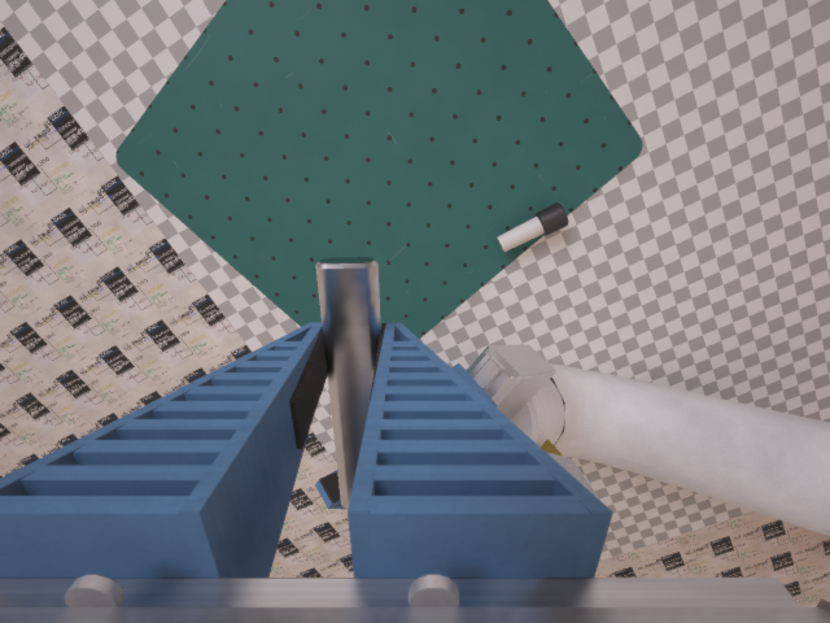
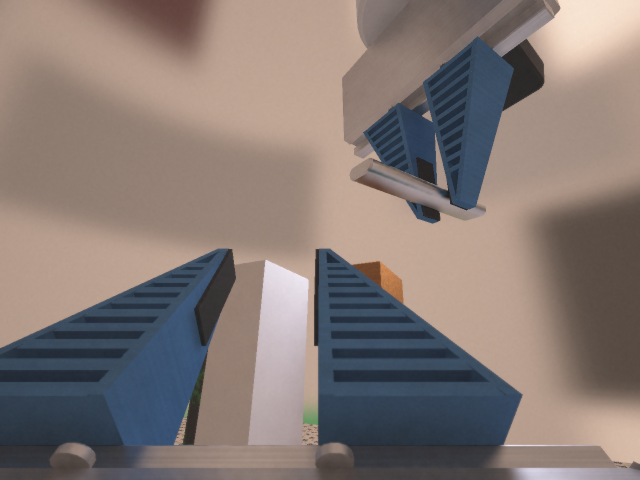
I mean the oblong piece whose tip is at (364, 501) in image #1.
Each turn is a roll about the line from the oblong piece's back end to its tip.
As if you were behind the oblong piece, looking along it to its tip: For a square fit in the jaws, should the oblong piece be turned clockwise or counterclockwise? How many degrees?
Clockwise, 4°

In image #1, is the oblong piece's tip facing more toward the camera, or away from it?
Away
